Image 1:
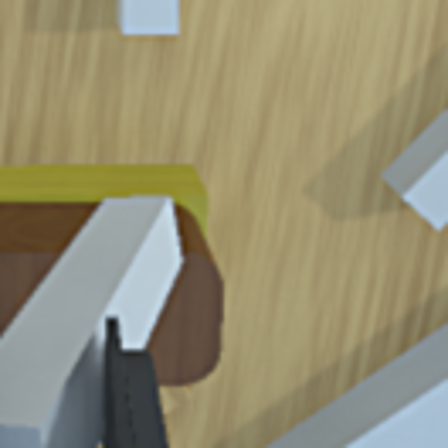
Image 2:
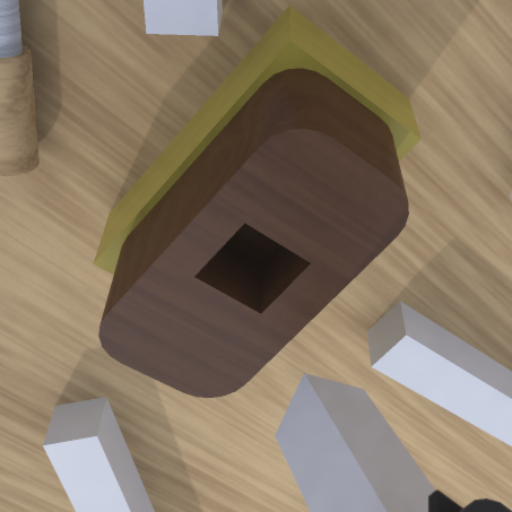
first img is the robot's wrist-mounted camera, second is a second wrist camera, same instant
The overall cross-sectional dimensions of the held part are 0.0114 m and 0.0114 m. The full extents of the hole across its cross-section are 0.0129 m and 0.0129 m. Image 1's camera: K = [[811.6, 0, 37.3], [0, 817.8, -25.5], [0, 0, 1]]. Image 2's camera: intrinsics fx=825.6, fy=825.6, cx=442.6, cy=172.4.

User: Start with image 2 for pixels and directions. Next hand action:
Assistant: Tilt the held part's back end 14° left and 17° to the far side, pivoting on its tip. Turn it 11° clockwise, as seen from its back end. Move the held part 10.5 mm left and 23.3 mm to the near side. Then slide it straight in.
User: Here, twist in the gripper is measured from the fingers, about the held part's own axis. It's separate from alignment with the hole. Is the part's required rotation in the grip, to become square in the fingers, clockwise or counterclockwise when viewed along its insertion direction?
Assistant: Clockwise
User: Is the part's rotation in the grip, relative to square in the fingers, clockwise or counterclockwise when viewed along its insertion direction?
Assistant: Counterclockwise
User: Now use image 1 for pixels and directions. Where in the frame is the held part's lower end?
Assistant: [143, 229]
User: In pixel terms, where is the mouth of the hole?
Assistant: [72, 323]
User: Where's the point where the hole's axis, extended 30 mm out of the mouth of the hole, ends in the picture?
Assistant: [81, 440]
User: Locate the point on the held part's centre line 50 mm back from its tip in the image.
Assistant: [35, 413]
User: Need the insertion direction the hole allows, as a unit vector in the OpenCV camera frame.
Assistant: [0.00, -0.16, 0.99]
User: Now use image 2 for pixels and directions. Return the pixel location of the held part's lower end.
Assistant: [320, 411]
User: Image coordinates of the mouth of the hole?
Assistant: [253, 270]
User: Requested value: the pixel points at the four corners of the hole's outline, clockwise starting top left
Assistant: [244, 223], [311, 263], [260, 313], [194, 276]
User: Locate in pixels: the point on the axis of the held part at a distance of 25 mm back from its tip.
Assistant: [371, 499]
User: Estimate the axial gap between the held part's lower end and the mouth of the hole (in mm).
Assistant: 8.7 mm
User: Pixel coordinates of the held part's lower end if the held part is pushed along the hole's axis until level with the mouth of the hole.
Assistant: [318, 373]
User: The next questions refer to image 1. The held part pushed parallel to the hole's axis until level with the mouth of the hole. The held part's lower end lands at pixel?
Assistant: [136, 207]
